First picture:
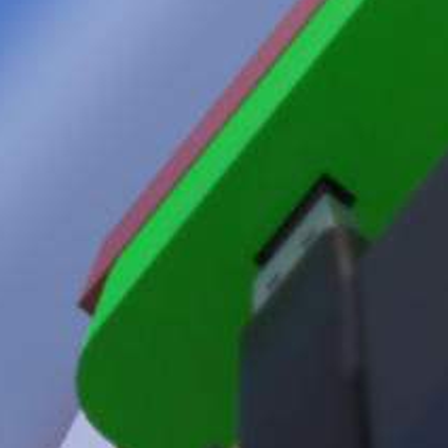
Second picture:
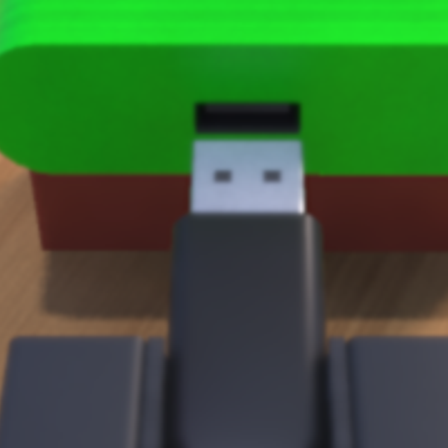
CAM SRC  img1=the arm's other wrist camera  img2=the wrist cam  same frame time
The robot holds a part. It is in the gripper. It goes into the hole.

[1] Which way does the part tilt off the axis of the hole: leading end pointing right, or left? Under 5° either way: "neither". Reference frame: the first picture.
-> neither
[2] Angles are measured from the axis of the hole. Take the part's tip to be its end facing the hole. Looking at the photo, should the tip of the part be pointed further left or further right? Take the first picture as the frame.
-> It should be pointed further right.
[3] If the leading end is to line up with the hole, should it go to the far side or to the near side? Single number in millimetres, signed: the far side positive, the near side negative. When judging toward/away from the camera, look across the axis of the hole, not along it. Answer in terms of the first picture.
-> 0.0
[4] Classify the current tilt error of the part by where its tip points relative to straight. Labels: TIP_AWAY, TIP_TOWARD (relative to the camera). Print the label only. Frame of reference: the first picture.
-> TIP_TOWARD
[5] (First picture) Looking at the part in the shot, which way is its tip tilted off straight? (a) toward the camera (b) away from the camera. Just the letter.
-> a
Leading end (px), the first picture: (306, 250)
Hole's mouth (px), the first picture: (305, 229)
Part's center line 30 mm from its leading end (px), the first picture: (324, 400)
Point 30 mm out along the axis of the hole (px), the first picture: (308, 353)
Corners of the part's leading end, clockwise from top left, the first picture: (326, 191), (360, 218), (286, 309), (251, 283)
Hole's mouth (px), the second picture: (247, 118)
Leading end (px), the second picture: (247, 154)
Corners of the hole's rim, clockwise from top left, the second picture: (193, 101), (301, 102), (300, 134), (194, 134)
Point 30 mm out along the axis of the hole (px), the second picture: (247, 312)
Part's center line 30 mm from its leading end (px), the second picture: (246, 368)
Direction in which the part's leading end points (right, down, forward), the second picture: [0.00, -0.78, 0.63]
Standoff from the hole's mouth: 6.2 mm
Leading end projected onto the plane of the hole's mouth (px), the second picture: (247, 118)
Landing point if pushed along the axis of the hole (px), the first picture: (305, 230)
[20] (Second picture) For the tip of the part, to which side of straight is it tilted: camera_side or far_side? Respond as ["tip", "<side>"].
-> ["tip", "camera_side"]
